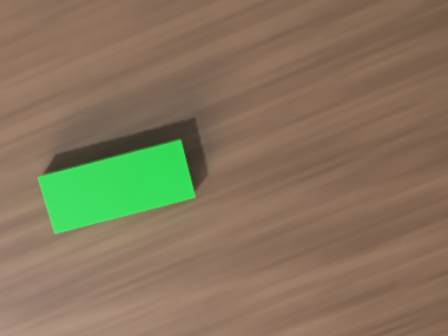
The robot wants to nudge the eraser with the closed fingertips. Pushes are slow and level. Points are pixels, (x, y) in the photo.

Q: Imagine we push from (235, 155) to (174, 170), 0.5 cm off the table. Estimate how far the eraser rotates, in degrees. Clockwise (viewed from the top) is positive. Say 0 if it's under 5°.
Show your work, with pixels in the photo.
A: In the photo, it goes mostly left.
The center of mass is at (118, 185).
The push's line passes through the center of mass.
Pushing left, through the center of mass, slides it with almost no turn.
Answer: 0
